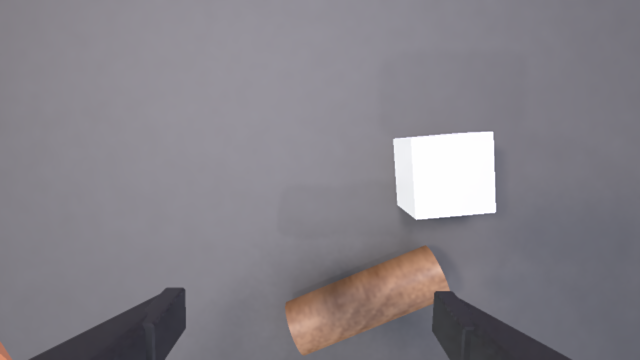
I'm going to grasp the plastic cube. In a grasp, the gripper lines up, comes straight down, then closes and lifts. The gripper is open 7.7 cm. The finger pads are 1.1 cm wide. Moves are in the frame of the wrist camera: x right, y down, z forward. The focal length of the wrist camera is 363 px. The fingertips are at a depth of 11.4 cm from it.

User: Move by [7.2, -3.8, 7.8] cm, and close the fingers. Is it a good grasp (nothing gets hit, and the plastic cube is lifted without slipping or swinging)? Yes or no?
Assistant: Yes

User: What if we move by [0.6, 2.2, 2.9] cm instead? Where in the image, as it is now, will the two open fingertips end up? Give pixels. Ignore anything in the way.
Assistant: [229, 337] and [426, 339]

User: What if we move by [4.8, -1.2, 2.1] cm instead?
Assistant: [337, 254] and [544, 258]

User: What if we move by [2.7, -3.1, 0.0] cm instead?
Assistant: [272, 207] and [517, 211]

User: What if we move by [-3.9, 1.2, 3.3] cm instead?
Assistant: [120, 309] and [312, 311]

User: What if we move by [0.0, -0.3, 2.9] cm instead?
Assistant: [214, 273] and [410, 276]

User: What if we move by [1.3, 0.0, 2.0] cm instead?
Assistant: [241, 288] and [449, 291]

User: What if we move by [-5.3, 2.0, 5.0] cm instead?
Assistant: [108, 313] and [280, 315]

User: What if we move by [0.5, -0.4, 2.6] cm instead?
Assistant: [225, 273] and [425, 275]
